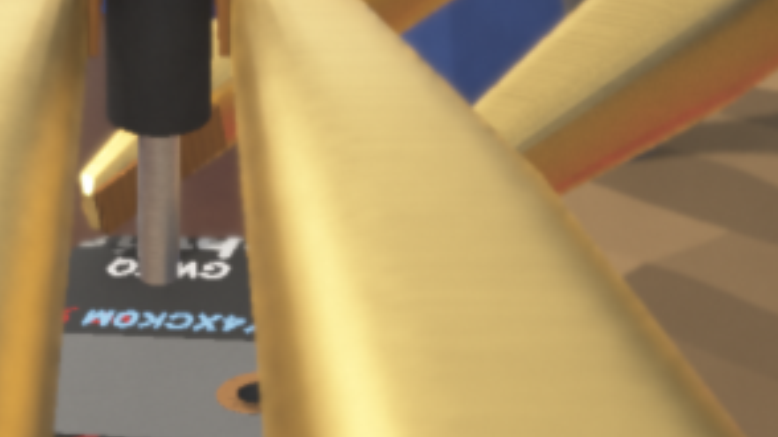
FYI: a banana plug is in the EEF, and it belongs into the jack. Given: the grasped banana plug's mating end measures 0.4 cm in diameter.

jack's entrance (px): (258, 392)
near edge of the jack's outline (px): (260, 403)
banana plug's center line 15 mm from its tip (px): (158, 141)
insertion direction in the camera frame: [0.09, 0.97, 0.22]
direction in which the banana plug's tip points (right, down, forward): [0.00, 0.94, 0.34]
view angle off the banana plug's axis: 58°
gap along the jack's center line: 10.6 mm
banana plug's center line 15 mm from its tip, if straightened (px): (144, 134)
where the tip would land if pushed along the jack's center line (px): (168, 378)
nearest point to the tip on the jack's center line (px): (249, 291)
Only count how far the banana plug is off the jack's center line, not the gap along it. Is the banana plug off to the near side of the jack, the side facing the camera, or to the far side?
far
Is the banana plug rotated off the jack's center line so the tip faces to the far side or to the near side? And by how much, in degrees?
7° to the far side
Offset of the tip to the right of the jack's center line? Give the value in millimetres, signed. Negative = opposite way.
-8.7
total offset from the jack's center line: 9.7 mm
